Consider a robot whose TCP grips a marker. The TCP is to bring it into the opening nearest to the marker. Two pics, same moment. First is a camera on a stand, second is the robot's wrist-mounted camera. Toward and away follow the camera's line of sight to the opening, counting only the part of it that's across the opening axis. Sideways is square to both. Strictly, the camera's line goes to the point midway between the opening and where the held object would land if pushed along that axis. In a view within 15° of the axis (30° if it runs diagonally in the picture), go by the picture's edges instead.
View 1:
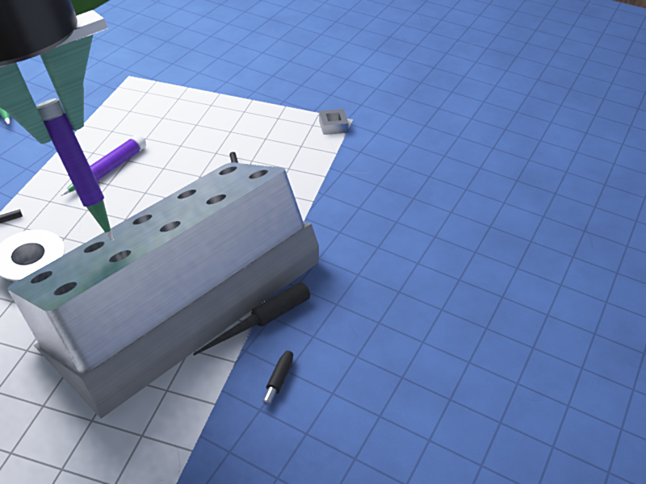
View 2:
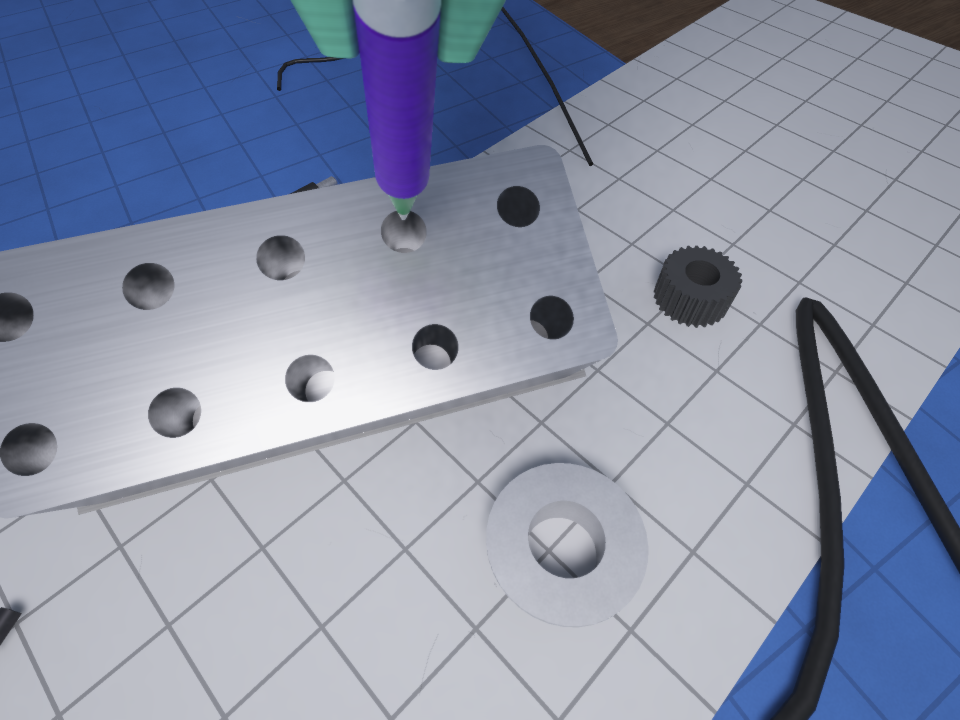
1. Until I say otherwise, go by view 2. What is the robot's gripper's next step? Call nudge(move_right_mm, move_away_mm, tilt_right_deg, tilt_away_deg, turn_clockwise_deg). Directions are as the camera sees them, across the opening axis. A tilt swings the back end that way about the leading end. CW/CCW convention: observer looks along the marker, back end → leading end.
nudge(0.0, 0.4, 0, 0, 0)
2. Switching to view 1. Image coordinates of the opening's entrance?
[120, 256]
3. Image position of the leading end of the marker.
[112, 240]
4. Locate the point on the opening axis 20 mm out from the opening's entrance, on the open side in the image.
[106, 227]
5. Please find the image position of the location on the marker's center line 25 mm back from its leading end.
[95, 204]
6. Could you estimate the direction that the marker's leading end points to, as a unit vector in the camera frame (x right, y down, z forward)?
[0.29, 0.86, 0.42]
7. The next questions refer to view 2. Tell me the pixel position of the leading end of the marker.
[403, 218]
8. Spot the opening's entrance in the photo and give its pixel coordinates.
[403, 231]
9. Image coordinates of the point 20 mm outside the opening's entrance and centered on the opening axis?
[403, 203]
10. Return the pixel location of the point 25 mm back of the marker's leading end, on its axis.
[402, 176]
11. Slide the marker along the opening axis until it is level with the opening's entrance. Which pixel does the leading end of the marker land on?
[403, 232]
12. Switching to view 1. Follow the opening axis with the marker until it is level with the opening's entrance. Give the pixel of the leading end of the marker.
[119, 256]
